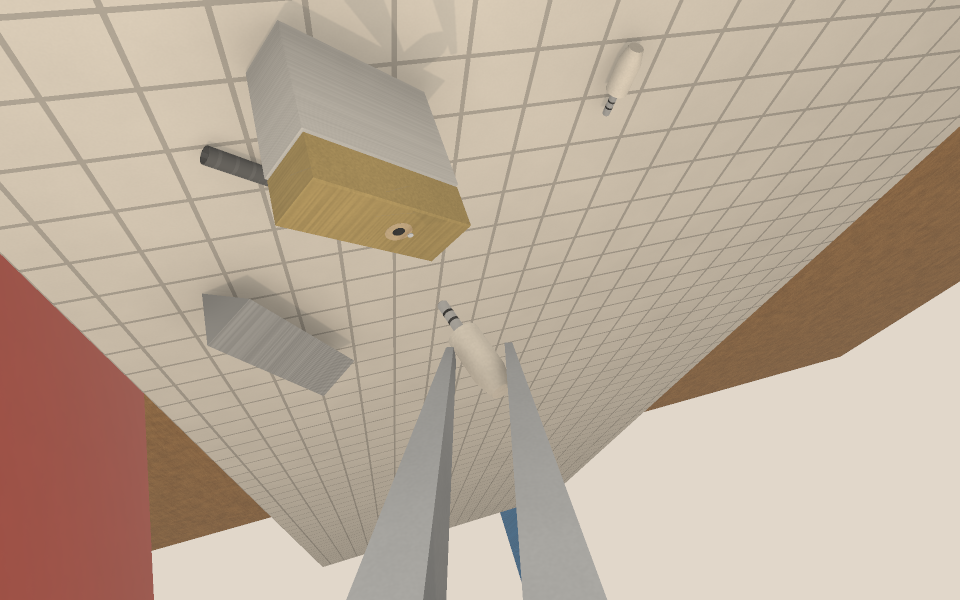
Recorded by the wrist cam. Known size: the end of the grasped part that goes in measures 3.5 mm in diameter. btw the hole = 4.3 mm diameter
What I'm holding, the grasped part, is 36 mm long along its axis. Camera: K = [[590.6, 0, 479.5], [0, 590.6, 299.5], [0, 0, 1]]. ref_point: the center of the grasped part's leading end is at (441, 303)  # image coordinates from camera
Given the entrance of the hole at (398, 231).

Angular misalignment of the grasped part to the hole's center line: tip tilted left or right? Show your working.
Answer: Tip at (441, 303)
30 mm back along its center line: (490, 374)
If it were straight, that would be at (468, 390)
The difference has a component of 25.0 px right
At about 3.45 px/mm, that's 25.0 / 3.45 = 7.2 mm
Its back end leans asin(7.2 / 30) = 14° that way, so its tip points left
=> left

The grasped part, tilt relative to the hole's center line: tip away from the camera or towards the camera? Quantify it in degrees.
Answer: 9 degrees away

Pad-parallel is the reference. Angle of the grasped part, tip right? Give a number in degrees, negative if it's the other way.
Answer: -28
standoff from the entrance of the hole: 30.1 mm
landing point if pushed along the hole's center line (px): (417, 227)
